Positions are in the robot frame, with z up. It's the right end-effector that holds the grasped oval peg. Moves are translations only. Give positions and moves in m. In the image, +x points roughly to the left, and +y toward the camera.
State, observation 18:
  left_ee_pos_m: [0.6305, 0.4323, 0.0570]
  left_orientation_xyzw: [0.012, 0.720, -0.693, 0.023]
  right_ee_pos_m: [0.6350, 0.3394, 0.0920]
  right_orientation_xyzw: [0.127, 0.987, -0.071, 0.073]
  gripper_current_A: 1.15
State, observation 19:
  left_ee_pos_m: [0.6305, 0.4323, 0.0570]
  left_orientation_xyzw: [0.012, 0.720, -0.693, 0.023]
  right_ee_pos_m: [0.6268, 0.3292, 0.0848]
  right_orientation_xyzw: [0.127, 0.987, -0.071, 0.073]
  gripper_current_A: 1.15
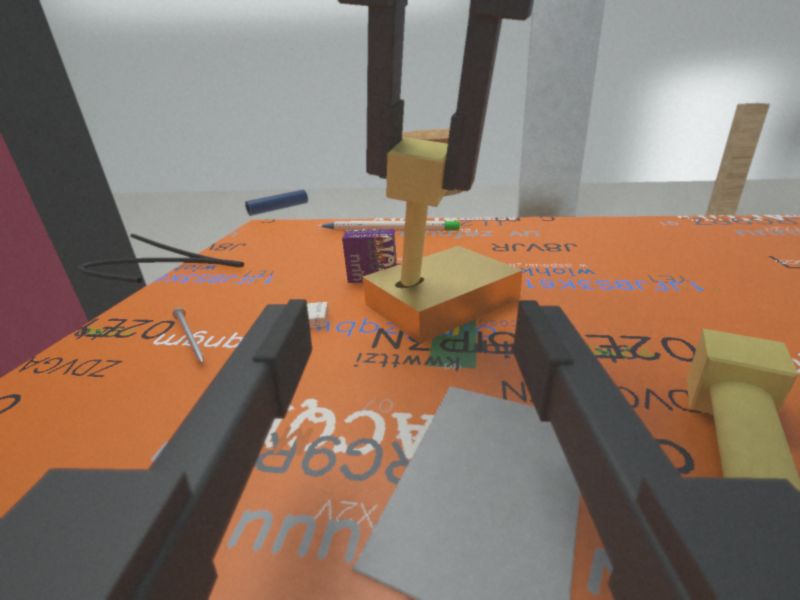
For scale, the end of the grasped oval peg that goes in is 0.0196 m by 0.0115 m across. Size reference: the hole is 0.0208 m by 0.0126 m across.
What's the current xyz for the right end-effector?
[0.6268, 0.3292, 0.0848]
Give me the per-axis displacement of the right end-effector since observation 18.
[-0.0082, -0.0102, -0.0072]
